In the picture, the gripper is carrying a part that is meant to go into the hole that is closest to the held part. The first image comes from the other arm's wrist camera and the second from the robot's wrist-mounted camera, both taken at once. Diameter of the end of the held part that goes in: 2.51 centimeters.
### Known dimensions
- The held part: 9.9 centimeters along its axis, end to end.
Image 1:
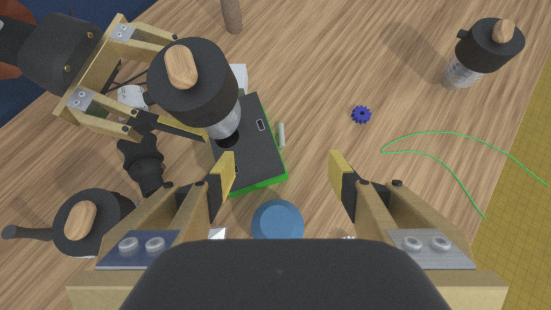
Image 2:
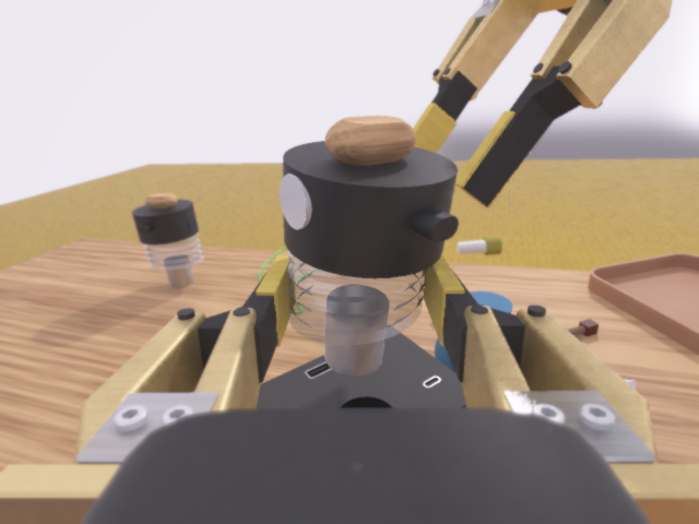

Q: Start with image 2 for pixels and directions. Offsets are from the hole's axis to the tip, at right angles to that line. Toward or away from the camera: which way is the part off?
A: Away from the camera
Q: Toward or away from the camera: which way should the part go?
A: Toward the camera
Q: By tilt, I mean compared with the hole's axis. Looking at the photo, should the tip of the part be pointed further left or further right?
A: It should be pointed further right.
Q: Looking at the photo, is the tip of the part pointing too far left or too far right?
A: It's pointing too far left.
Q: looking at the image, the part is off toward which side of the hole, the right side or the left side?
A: the left side
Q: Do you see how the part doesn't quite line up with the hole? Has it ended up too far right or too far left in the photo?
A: It's ended up too far left.
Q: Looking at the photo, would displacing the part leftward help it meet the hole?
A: No
